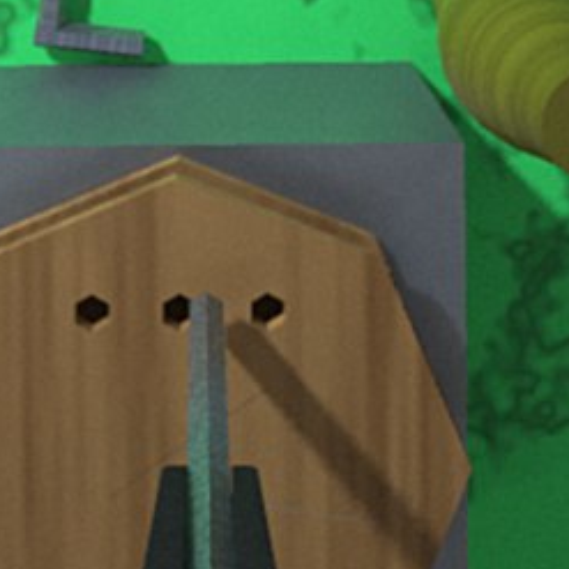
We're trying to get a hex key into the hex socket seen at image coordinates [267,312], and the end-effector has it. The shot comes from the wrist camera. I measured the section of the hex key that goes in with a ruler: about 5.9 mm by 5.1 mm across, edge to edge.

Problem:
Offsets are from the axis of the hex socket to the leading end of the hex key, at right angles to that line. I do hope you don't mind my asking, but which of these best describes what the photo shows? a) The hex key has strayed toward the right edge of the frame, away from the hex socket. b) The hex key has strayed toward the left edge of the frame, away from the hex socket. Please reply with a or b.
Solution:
b
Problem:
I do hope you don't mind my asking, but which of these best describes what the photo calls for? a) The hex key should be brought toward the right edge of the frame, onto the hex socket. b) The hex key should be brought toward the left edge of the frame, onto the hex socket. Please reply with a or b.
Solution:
a
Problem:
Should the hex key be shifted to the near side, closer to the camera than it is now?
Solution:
No
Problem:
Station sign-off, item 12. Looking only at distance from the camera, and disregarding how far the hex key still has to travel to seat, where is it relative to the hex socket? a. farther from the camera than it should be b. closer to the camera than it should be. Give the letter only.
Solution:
b
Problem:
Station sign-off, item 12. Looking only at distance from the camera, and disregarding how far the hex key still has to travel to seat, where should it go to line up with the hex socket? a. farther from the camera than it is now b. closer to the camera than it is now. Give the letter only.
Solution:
a
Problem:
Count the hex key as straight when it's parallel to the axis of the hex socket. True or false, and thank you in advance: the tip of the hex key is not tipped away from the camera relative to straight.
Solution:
True
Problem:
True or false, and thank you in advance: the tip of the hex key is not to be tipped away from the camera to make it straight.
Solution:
False
